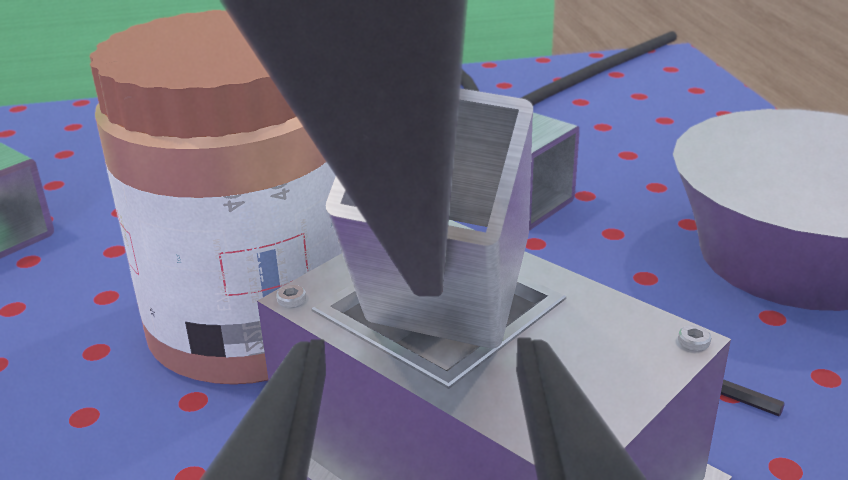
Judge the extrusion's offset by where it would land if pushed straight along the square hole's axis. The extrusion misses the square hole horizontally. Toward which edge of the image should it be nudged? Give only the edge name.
left
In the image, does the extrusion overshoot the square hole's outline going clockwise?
No.
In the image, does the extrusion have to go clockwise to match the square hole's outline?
Yes.
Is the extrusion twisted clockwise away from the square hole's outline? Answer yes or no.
No
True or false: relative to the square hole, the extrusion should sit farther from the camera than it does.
True
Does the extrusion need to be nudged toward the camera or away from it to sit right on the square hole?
Away from it
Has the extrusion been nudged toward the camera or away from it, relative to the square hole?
Toward it
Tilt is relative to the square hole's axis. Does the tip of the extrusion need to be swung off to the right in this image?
No.
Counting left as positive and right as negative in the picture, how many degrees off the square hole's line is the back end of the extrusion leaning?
3.4°
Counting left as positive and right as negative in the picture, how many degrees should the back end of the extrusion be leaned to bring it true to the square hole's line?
-3.4°
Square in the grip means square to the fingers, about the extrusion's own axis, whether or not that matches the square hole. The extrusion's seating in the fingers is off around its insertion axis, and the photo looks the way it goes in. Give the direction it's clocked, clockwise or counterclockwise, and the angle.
clockwise, 12.5°
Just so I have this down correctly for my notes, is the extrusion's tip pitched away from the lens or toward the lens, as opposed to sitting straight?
Away
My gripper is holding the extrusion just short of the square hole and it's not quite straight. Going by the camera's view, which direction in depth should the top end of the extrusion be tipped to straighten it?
Away from the camera
